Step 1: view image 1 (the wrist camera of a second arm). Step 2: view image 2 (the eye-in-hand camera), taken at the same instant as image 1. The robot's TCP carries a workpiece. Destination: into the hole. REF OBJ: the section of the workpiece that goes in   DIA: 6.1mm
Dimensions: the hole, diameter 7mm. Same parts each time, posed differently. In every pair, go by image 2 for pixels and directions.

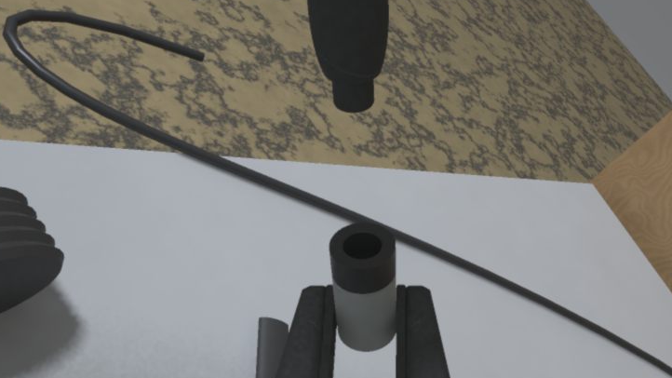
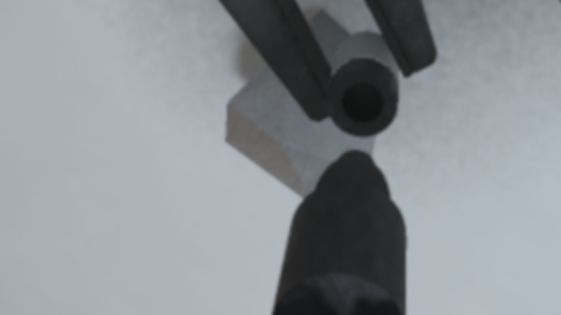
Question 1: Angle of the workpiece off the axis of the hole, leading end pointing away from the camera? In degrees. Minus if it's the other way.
0

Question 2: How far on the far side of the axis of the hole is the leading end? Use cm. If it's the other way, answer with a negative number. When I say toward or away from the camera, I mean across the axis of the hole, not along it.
0.00

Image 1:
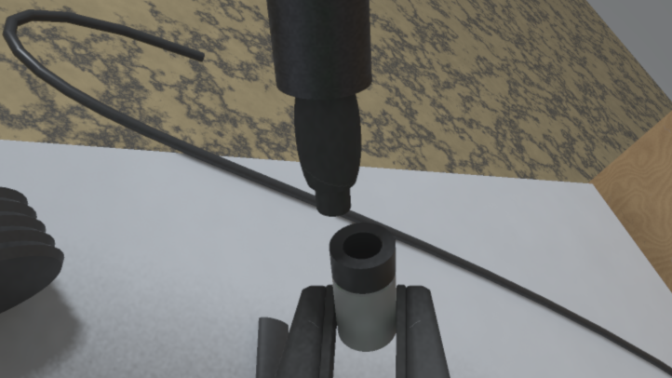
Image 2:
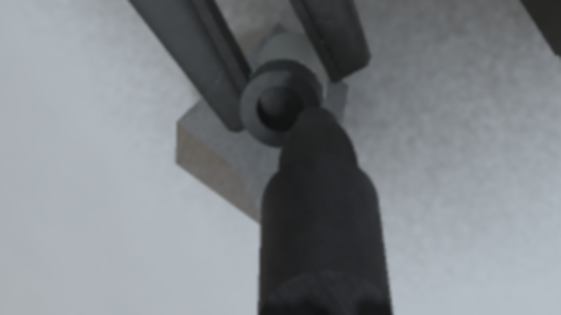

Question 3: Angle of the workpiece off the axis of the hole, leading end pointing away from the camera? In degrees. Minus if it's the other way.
-7

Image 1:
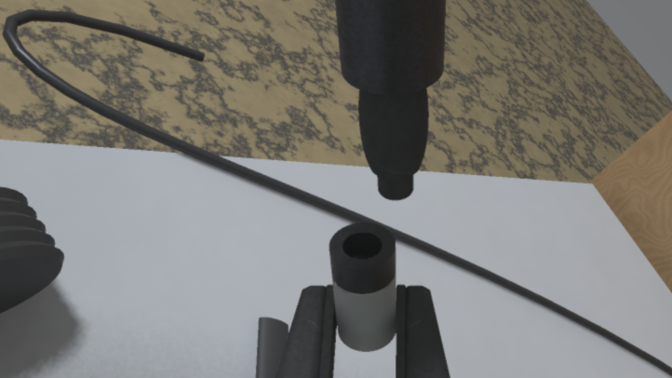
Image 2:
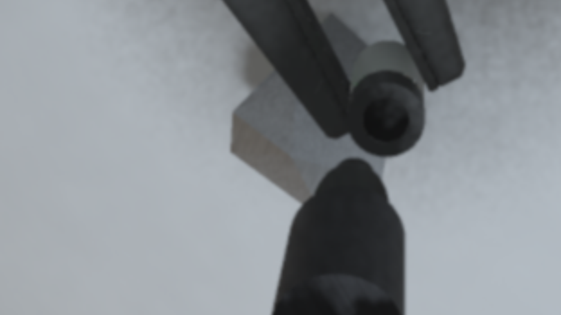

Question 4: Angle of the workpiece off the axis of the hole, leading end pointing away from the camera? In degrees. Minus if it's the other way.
1

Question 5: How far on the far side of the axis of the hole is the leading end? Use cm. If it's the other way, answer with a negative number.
0.50
